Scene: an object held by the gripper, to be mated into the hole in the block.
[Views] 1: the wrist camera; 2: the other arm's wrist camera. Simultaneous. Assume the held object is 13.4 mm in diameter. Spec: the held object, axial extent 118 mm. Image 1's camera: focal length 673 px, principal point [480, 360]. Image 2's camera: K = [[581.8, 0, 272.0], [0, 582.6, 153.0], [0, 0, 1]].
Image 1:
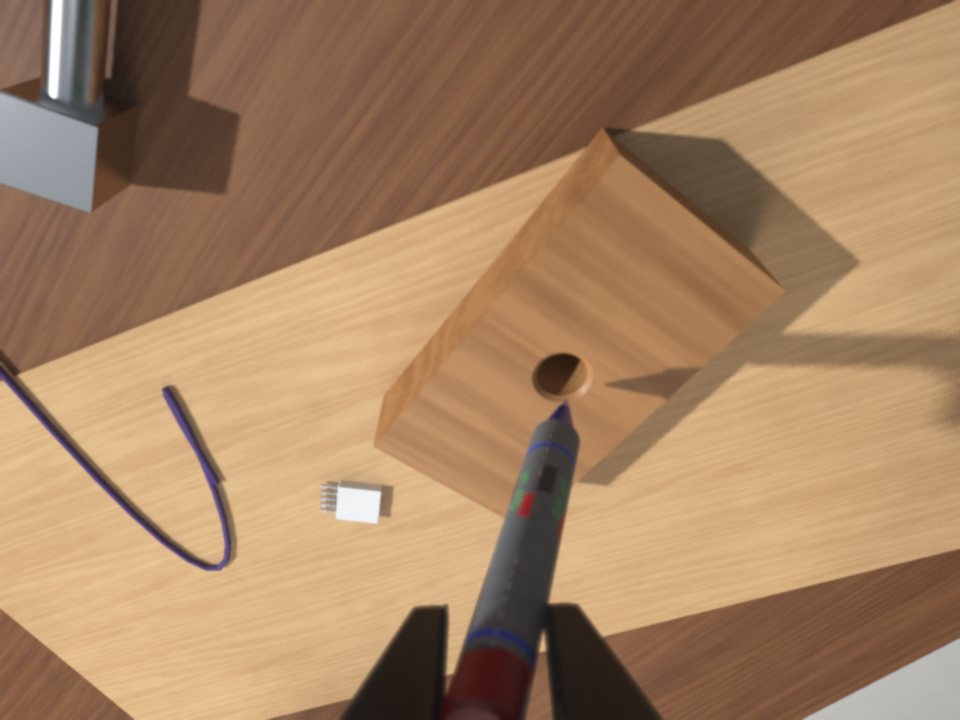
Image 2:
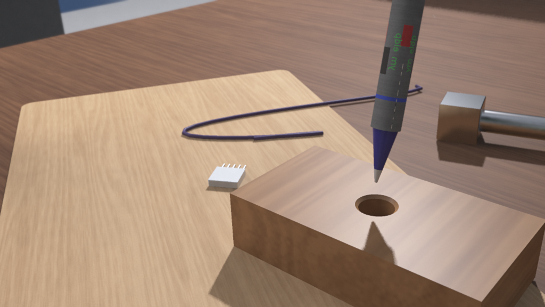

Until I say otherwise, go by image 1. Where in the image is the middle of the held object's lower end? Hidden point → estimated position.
[566, 401]
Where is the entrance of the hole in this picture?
[562, 377]
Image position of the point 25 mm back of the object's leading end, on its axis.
[555, 440]
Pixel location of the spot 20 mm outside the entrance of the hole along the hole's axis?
[569, 414]
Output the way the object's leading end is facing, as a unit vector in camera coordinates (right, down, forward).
[0.23, -0.39, 0.89]
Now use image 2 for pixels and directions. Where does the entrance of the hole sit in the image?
[376, 205]
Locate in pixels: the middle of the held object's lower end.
[375, 182]
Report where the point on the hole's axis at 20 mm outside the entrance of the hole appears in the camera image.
[378, 166]
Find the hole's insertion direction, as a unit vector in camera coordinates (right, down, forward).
[0.03, 0.90, 0.44]
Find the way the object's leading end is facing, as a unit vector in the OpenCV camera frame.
[-0.13, 0.97, 0.23]
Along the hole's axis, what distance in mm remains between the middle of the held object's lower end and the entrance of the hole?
11.9 mm
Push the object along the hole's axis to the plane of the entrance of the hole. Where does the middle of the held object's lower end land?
[374, 205]
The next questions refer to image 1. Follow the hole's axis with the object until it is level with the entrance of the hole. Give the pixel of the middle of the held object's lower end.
[562, 379]
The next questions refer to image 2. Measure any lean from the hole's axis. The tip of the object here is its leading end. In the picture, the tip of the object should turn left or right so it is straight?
right
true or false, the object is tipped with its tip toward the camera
true
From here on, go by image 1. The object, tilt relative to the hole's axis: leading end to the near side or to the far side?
far side
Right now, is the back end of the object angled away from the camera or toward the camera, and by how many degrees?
Toward the camera, 11 degrees
